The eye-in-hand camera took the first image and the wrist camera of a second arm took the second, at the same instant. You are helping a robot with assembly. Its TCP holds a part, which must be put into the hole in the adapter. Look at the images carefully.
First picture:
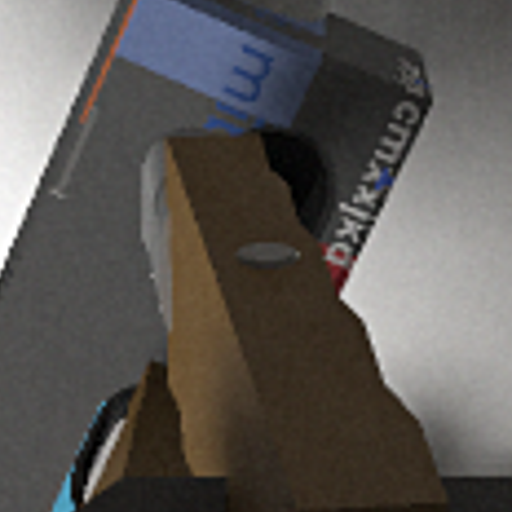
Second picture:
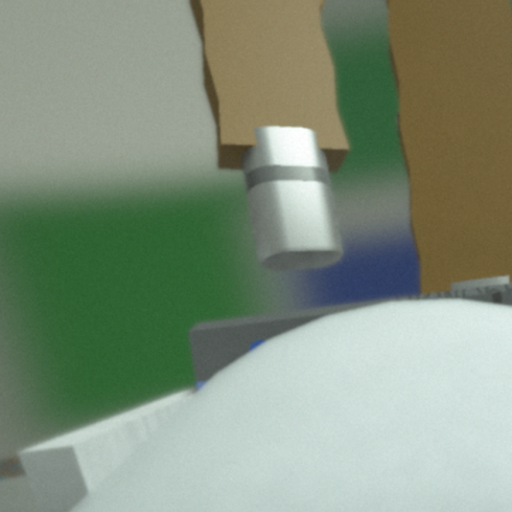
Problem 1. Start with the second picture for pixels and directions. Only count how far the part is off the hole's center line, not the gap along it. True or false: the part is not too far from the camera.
True

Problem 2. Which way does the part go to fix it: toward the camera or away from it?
Away from the camera, 7.2 mm.

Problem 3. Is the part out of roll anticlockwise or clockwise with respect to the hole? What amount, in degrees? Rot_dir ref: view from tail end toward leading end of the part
anticlockwise, 24 deg

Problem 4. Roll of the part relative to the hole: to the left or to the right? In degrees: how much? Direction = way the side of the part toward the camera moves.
right, 24 deg

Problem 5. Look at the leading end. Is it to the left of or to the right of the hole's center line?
left

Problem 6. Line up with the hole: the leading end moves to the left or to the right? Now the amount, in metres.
right, 0.0021 m

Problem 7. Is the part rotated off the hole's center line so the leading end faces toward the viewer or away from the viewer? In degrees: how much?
toward, 9 deg

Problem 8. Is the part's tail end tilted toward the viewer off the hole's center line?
no
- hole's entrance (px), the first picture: [261, 213]
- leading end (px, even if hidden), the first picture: [191, 201]
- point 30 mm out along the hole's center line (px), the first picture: [250, 311]
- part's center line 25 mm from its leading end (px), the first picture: [221, 284]
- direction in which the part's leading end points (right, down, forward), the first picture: [-0.16, -0.25, 0.96]
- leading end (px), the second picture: [302, 260]
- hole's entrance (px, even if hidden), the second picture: [322, 318]
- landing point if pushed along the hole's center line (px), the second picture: [310, 316]
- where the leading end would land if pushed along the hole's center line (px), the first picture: [198, 174]
